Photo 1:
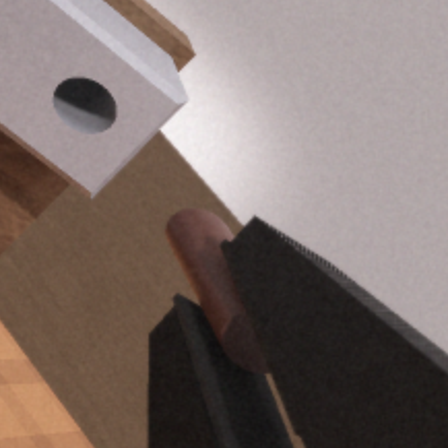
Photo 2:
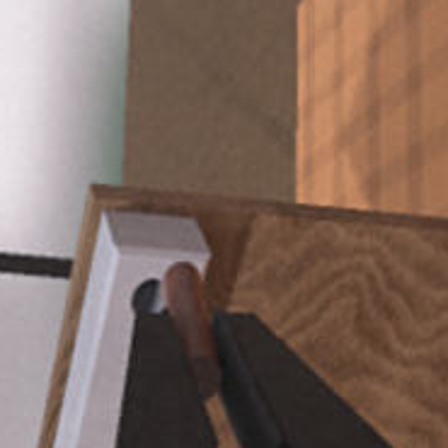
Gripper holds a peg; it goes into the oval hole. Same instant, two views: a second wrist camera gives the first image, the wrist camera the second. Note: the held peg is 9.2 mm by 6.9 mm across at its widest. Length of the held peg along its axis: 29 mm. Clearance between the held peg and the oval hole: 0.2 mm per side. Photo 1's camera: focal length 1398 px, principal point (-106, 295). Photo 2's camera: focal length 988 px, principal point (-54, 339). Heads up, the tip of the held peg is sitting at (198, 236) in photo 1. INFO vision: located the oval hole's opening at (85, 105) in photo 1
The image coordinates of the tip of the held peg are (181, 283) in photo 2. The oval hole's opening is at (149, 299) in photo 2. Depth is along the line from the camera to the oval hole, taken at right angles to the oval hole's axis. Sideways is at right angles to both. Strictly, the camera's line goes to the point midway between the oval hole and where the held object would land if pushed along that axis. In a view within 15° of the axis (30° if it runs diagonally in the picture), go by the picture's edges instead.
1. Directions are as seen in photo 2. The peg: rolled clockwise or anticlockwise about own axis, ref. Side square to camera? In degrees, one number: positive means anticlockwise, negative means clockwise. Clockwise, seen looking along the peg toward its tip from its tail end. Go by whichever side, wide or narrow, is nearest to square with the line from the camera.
-15.7
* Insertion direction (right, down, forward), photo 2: [0.00, -0.55, 0.84]
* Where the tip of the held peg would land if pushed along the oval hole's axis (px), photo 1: (173, 164)
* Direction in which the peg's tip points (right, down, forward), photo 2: [0.11, -0.55, 0.83]
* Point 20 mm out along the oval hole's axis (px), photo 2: (167, 354)

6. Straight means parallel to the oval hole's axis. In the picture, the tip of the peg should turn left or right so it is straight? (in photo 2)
left
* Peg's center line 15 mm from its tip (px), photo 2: (189, 329)
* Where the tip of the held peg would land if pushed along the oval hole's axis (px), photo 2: (160, 230)
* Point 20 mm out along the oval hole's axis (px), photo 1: (101, 170)

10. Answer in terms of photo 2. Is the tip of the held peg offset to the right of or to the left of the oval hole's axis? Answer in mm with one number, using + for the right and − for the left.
+6.5

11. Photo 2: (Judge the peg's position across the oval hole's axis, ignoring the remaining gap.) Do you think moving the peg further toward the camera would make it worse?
Yes

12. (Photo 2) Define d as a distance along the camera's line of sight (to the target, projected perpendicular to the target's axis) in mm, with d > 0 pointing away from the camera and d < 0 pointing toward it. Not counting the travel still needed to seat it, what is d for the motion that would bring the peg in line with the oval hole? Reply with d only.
14.1

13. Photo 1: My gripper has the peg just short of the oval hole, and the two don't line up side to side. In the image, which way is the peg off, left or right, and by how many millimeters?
Right, 9.1 mm

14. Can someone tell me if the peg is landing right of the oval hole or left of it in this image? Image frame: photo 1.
It's landing right of it.

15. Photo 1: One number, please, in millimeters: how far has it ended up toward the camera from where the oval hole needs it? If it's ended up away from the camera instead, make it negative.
-12.6 mm
